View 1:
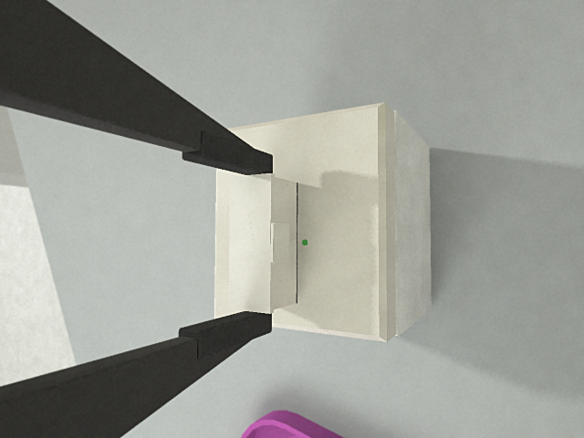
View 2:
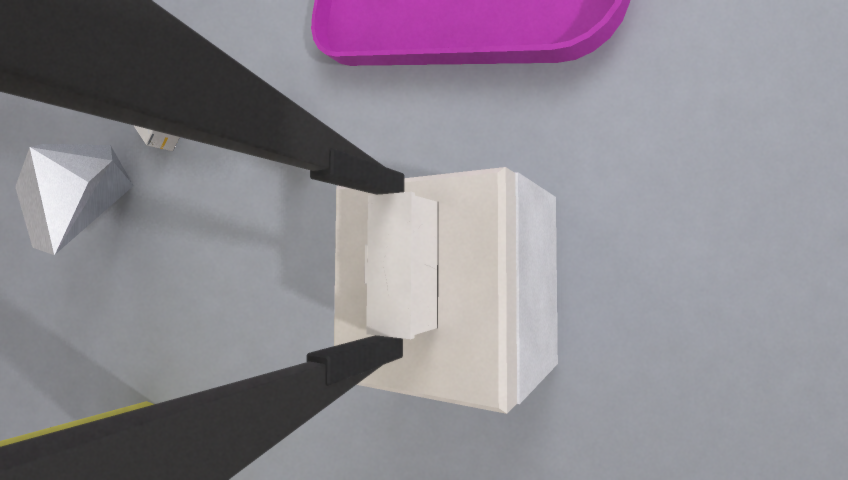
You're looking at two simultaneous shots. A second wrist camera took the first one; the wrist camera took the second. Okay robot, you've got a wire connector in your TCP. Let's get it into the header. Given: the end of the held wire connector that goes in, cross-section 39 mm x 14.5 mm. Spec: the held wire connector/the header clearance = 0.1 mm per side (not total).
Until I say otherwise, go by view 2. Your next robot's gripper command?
It's lined up and straight, so guide it straight in.
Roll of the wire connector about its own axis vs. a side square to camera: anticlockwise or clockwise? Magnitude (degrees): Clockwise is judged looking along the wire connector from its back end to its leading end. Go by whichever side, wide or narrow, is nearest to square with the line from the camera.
1° clockwise
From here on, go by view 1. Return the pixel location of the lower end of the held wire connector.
x=277, y=242
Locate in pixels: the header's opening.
x=278, y=242
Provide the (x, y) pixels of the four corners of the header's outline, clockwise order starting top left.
x=260, y=185, x=297, y=182, x=297, y=303, x=259, y=299
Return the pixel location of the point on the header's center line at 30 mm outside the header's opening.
x=219, y=242
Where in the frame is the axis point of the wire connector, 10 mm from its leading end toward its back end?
x=261, y=242
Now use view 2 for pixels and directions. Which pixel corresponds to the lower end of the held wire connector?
x=417, y=264
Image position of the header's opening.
x=417, y=264
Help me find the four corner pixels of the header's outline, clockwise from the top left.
x=398, y=204, x=438, y=201, x=438, y=328, x=397, y=324
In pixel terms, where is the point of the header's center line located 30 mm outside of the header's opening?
x=358, y=264
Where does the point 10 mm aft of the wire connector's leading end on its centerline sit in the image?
x=400, y=264
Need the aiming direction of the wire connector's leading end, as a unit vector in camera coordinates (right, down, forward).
[0.49, 0.05, 0.87]
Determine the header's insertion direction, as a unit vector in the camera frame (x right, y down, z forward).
[0.49, 0.05, 0.87]
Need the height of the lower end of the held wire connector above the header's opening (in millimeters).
0.2
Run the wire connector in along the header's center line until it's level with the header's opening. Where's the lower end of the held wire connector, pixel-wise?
x=417, y=264
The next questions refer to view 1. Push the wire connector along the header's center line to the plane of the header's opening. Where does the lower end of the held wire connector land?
x=278, y=242
